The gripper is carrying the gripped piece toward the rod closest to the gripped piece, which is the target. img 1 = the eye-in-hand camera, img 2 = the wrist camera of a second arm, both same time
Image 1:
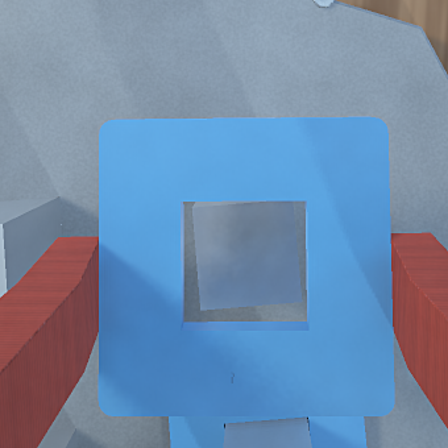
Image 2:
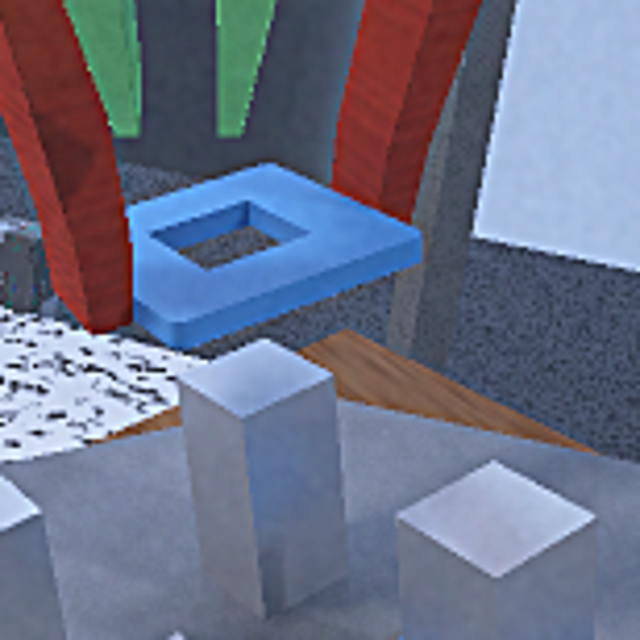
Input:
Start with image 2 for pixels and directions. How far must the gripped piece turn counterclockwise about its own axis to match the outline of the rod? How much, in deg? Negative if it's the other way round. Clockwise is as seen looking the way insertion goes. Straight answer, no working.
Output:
4
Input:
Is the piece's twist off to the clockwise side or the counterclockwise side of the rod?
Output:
clockwise
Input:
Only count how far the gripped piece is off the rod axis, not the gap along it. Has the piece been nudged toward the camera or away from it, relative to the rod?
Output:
Away from it
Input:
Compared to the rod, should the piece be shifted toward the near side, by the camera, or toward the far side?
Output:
Toward the near side, 3.0 mm.
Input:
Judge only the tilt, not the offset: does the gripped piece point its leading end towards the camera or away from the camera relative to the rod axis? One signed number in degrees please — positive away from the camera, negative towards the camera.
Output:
0
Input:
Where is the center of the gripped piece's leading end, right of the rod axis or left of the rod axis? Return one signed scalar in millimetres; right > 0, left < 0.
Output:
-1.7
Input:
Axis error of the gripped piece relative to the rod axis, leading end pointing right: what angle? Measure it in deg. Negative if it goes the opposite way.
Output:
0
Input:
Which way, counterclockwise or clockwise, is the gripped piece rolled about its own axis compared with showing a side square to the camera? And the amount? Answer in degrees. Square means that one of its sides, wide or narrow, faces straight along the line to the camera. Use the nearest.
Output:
Counterclockwise, 29 degrees
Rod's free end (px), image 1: [246, 254]
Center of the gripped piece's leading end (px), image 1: [244, 259]
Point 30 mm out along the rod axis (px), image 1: [244, 296]
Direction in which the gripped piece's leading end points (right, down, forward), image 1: [0.03, 0.07, 1.00]
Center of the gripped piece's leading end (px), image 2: [231, 259]
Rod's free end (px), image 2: [254, 375]
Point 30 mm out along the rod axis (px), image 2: [235, 209]
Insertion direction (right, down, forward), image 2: [0.11, 0.89, 0.44]
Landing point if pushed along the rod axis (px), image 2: [243, 368]
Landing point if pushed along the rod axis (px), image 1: [246, 236]
